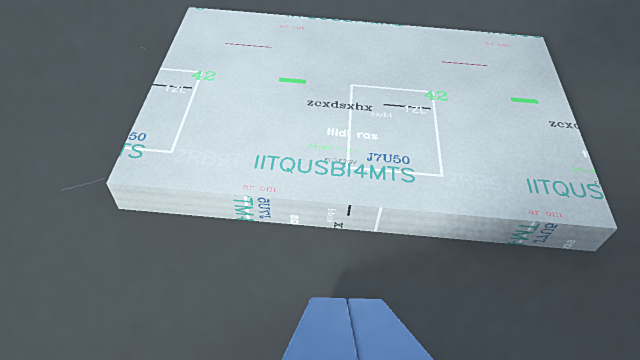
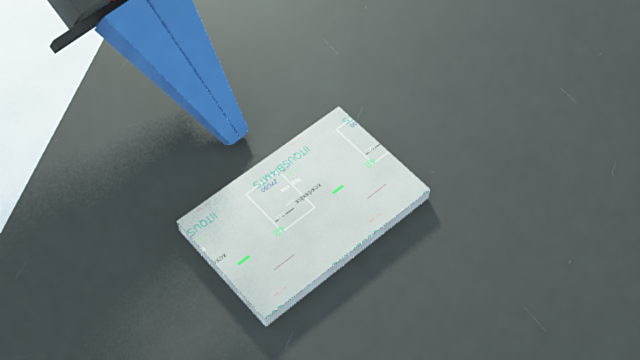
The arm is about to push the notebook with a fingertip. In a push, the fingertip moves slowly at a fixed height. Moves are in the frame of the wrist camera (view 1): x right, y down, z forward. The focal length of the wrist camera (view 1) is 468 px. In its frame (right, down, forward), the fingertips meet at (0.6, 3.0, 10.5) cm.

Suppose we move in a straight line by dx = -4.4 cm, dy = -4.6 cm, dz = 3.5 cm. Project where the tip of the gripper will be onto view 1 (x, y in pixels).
(191, 126)

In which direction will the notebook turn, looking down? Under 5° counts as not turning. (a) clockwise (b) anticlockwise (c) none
a

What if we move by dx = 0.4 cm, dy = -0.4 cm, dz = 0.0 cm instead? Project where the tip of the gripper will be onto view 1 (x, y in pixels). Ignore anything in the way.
(362, 296)

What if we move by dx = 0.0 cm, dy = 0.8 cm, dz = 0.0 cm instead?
(346, 347)

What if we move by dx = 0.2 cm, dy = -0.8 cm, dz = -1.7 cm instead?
(360, 297)
